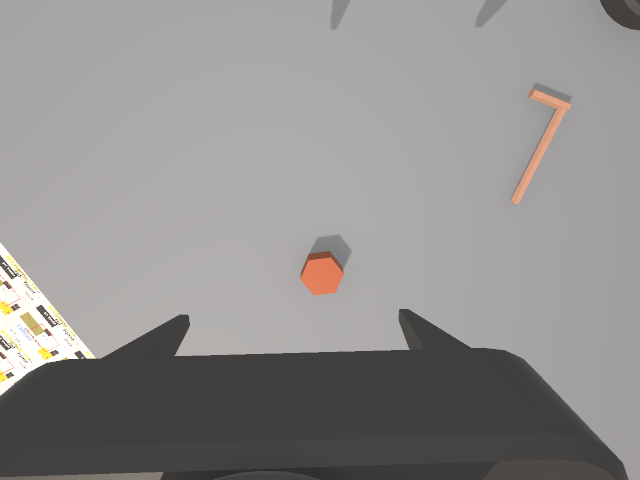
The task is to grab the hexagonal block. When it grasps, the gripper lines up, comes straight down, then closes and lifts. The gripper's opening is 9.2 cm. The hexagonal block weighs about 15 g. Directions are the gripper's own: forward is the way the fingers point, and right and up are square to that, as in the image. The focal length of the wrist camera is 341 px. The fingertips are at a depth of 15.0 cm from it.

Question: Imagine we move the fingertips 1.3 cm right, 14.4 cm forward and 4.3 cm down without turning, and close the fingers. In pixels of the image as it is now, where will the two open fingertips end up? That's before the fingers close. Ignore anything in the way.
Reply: (267, 278) and (372, 275)

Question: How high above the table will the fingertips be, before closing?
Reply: 1.0 cm

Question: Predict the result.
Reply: It's held firmly, and lifts cleanly.
